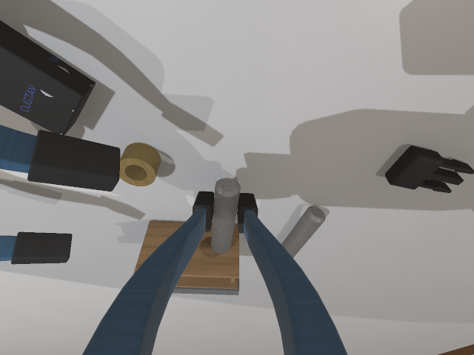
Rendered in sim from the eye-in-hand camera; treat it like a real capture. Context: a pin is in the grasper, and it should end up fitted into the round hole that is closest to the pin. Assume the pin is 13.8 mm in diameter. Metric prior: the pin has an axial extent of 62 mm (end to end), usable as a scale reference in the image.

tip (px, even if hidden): (220, 246)
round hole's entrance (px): (211, 245)
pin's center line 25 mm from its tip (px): (223, 225)
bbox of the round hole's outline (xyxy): [199, 235, 224, 257]
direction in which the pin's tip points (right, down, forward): [-0.11, 0.72, 0.69]
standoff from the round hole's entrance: 0.3 mm
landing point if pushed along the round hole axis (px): (220, 246)
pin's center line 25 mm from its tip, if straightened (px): (221, 225)

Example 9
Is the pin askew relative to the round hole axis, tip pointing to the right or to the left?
left

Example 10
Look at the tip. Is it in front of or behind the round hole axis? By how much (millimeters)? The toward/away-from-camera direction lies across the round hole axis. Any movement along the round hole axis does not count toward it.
in front, 0.4 mm

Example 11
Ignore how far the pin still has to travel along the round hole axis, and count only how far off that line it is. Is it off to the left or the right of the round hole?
right

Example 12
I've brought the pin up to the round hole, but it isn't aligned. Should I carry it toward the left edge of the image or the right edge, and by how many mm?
The left edge, 6.2 mm
